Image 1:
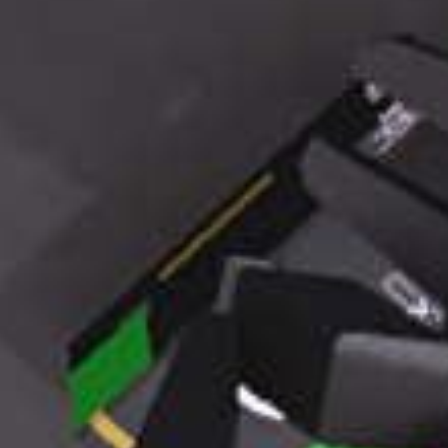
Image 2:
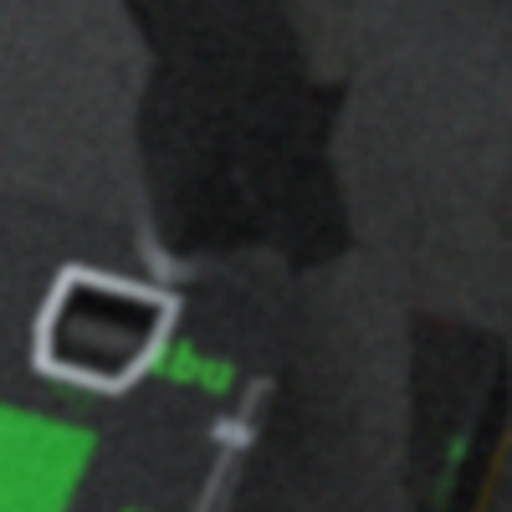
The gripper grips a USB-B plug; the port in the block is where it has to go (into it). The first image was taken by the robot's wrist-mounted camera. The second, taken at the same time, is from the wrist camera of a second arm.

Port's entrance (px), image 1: [282, 370]
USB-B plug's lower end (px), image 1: [251, 297]
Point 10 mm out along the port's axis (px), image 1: [294, 415]
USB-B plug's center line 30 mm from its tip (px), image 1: [354, 369]
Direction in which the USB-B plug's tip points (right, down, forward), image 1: [-0.35, -0.16, 0.92]
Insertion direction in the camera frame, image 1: [-0.14, -0.37, 0.92]
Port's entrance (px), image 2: [101, 331]
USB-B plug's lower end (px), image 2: [184, 242]
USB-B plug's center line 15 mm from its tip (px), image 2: [214, 163]
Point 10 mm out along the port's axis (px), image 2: [84, 269]
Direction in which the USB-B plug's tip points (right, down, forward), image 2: [-0.25, 0.50, 0.83]
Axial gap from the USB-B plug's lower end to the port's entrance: 1.7 mm
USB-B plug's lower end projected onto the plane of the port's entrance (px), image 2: [187, 253]
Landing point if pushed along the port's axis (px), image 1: [250, 290]
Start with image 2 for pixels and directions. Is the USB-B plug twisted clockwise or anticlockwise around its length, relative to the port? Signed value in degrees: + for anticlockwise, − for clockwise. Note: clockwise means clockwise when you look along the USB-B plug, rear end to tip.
33
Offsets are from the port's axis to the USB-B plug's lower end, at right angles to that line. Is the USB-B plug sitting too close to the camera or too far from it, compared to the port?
Too far
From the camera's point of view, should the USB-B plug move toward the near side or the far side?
Toward the near side.
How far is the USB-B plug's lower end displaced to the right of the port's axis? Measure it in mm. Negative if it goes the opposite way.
8.5
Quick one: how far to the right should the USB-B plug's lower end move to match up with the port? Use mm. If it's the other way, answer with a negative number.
-8.5
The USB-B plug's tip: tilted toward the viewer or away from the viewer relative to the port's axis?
Away
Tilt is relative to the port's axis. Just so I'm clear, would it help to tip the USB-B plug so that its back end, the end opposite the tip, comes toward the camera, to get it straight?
No
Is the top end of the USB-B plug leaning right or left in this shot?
Right.
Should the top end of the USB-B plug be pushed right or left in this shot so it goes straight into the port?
Left.
